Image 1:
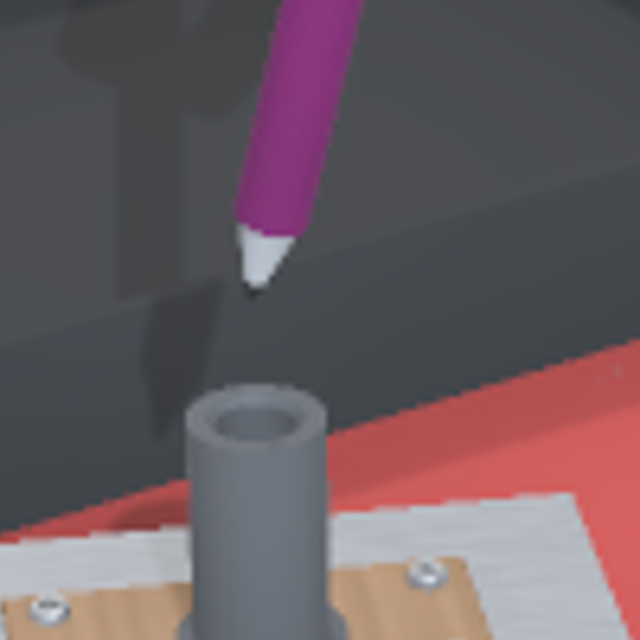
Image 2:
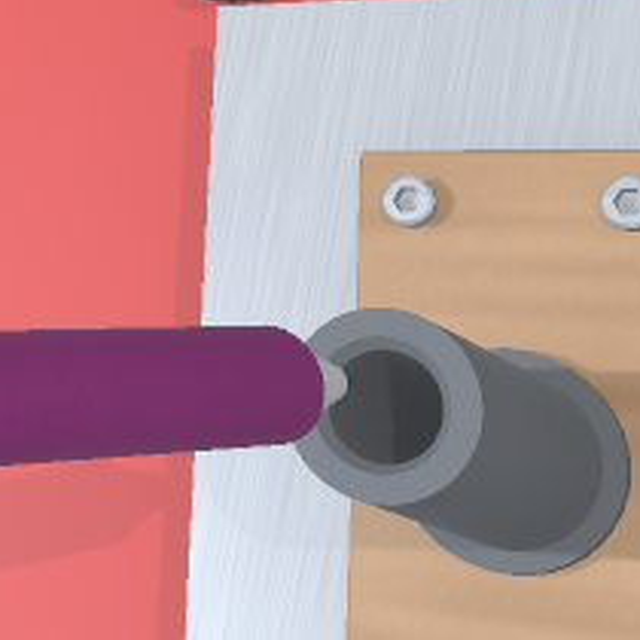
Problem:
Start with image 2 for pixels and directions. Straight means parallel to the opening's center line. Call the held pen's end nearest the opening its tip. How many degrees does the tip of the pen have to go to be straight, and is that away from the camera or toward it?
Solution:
3°, away from the camera

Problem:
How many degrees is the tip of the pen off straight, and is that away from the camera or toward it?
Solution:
3°, toward the camera

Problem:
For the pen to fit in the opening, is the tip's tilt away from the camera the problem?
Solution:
No

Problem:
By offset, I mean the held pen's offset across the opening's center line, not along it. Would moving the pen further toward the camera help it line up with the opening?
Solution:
No

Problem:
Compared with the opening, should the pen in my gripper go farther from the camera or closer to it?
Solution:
It should go farther from the camera.

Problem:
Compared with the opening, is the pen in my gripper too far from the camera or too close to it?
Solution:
It's too close to the camera.

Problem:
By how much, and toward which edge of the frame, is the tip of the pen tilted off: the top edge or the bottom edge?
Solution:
14° toward the top edge

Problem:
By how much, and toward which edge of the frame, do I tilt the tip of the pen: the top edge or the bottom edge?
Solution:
14° toward the bottom edge

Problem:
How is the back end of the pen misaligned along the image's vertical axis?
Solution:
Tilted down
